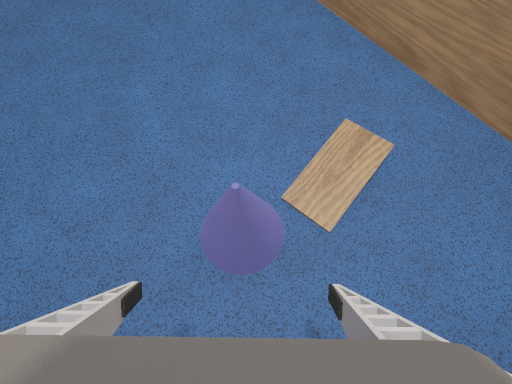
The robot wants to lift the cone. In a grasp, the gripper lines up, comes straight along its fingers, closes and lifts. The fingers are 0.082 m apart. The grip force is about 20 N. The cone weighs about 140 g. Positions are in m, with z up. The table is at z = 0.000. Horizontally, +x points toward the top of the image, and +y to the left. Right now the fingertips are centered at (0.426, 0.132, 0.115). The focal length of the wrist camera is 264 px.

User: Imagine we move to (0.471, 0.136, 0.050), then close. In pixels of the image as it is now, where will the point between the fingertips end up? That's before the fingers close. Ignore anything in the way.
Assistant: (238, 240)

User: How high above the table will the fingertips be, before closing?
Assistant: 0.050 m

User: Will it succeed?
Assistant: No

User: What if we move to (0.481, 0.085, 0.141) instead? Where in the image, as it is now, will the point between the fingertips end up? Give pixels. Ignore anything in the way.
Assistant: (338, 153)

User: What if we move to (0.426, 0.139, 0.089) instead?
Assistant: (225, 298)

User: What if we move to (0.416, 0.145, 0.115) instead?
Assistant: (202, 316)

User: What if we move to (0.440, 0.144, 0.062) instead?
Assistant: (222, 280)
